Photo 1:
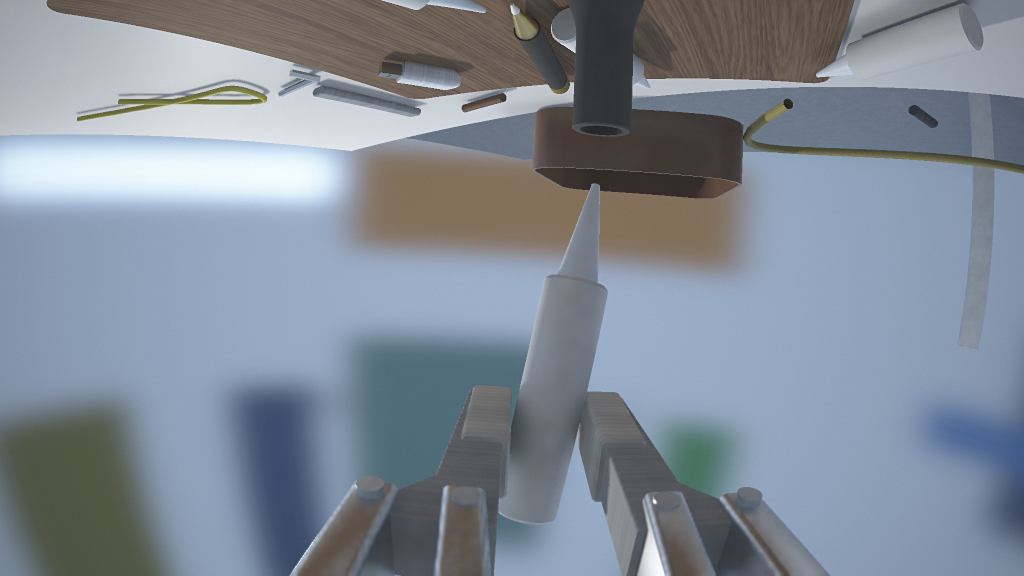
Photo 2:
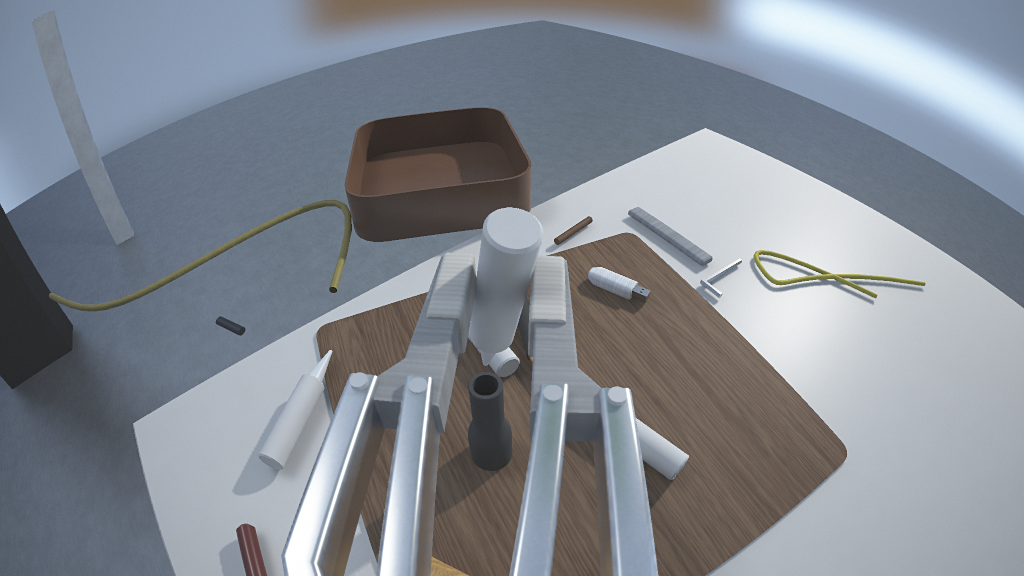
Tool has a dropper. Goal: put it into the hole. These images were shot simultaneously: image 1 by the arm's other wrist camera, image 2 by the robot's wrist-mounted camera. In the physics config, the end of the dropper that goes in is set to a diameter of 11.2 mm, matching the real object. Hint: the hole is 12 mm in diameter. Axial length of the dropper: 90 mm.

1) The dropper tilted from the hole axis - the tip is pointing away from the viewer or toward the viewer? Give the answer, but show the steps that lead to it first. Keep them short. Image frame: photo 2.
Tip at (485, 363)
50 mm back along its center line: (498, 303)
If it were straight, that would be at (479, 276)
The difference has a component of 24.4 px toward the viewer
At about 1.89 px/mm, that's 24.4 / 1.89 = 12.9 mm
Its rear end leans asin(12.9 / 50) = 15° that way, so its tip points away from the viewer
Answer: Away
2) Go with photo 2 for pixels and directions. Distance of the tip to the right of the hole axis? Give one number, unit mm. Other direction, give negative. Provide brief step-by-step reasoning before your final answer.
Tip at (485, 363), hole at (485, 385)
Gap along the axis ≈ 15.2 mm
Pushed straight in, it lands at (487, 384)
Its miss has a component of 1.7 px to the right
Scale that way ≈ 2.17 px/mm
Offset = 1.7 / 2.17 = 0.8 mm
Answer: 0.8
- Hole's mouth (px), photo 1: (601, 130)
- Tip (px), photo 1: (595, 185)
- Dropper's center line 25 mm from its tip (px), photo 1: (578, 273)
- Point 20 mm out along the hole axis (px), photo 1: (597, 202)
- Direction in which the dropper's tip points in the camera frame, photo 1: [0.22, -0.97, 0.11]
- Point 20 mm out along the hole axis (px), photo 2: (483, 357)
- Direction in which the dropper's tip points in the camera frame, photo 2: [-0.13, 0.55, 0.82]
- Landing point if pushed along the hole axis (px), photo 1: (598, 130)
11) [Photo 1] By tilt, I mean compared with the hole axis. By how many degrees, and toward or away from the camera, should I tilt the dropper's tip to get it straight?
15 degrees, toward the camera.
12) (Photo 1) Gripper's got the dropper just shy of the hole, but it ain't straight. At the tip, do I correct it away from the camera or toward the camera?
Toward
